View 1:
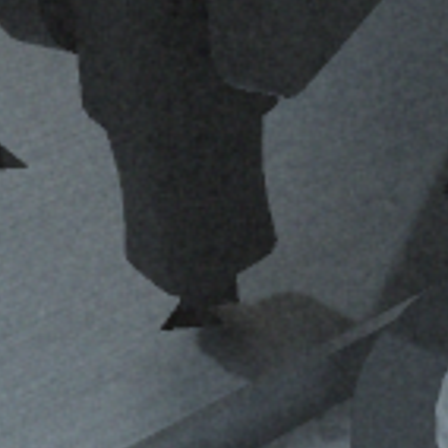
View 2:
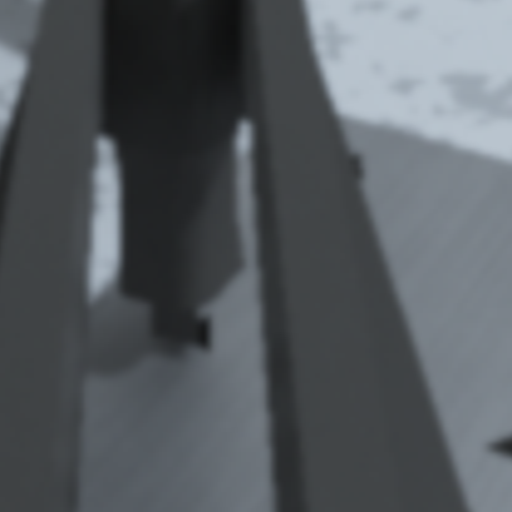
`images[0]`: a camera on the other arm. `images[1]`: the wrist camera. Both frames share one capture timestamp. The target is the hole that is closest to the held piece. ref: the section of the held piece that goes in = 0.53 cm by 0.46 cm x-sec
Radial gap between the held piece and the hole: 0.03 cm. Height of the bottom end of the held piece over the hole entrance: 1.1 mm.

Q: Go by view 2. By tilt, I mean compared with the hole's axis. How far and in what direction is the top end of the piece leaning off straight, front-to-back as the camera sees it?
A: 6° away from the camera

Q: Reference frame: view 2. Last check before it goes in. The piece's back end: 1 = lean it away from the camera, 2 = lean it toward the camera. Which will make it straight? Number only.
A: 2

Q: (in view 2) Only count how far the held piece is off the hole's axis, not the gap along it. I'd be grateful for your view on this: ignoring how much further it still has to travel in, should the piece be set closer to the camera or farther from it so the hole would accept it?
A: farther

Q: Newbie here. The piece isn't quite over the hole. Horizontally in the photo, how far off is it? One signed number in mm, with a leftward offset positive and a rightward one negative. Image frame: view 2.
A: +1.0 mm

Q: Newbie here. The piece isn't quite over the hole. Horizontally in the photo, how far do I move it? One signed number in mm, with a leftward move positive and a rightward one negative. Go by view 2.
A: -1.0 mm

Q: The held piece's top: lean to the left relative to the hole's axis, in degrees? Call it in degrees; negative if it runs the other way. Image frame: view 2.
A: 2

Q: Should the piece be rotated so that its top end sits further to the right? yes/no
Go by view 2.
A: yes
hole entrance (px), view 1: [190, 315]
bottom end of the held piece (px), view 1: [208, 296]
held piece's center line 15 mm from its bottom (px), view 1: [190, 165]
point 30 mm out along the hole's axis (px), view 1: [155, 5]
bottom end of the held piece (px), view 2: [182, 334]
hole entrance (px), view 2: [193, 332]
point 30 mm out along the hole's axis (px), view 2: [194, 52]
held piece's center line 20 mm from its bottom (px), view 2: [177, 138]
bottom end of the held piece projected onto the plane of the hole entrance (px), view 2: [182, 345]
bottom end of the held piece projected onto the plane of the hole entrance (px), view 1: [209, 305]
